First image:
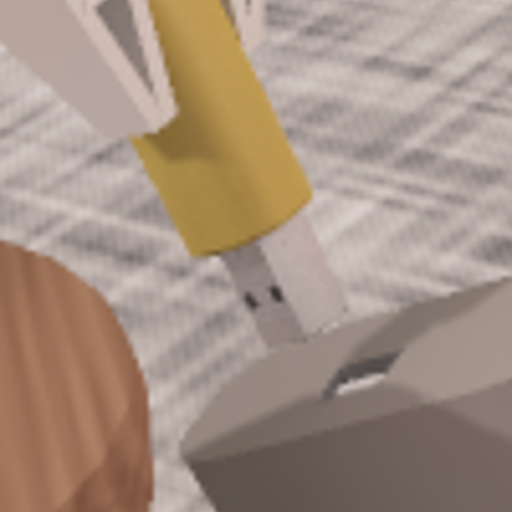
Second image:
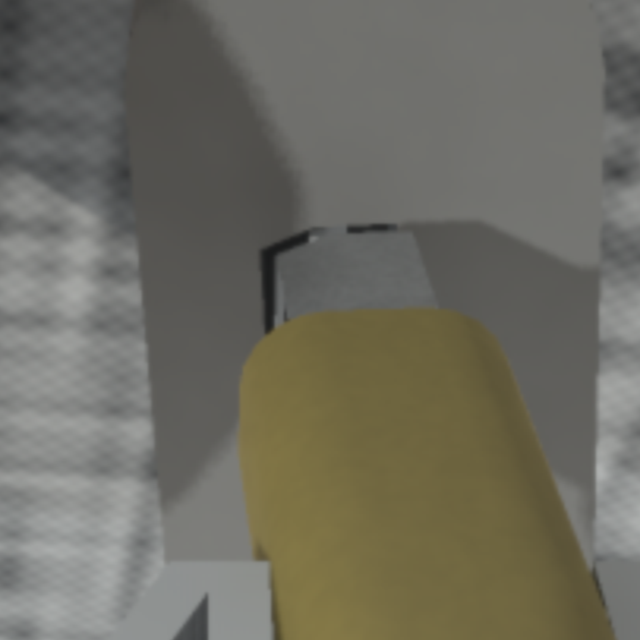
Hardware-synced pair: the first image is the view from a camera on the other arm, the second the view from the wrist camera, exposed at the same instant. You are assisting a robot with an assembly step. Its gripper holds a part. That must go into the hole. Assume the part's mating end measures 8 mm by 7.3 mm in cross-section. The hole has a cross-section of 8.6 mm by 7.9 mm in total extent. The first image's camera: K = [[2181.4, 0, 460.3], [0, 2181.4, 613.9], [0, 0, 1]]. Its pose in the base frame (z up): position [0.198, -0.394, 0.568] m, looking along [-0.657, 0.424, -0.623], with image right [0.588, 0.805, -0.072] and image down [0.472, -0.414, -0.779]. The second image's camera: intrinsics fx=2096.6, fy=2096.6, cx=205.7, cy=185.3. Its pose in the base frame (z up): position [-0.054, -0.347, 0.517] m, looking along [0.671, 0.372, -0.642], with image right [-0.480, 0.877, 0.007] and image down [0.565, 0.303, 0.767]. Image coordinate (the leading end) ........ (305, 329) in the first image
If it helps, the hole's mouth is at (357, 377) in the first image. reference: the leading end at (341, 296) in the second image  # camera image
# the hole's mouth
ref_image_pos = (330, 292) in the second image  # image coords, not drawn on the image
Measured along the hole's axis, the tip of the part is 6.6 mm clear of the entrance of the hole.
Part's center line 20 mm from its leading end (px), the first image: (218, 158)
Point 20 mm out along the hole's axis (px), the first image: (266, 215)
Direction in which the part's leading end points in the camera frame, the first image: [0.42, 0.83, 0.37]
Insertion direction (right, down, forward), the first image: [0.45, 0.78, 0.43]
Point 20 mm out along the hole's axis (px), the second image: (343, 488)
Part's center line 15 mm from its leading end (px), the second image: (380, 445)
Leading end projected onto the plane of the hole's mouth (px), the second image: (337, 240)
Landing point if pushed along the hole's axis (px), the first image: (334, 381)
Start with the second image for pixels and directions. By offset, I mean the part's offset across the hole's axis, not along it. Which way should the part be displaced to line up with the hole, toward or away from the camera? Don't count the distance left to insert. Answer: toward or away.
away
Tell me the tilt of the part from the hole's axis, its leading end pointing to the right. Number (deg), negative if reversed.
-5
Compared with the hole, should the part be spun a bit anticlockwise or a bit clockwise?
anticlockwise
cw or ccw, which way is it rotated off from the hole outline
cw
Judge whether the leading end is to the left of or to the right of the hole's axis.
Right
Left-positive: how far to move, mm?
0.6 mm
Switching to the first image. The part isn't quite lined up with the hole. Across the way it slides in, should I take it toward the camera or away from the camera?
toward
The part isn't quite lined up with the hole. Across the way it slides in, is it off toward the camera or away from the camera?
away
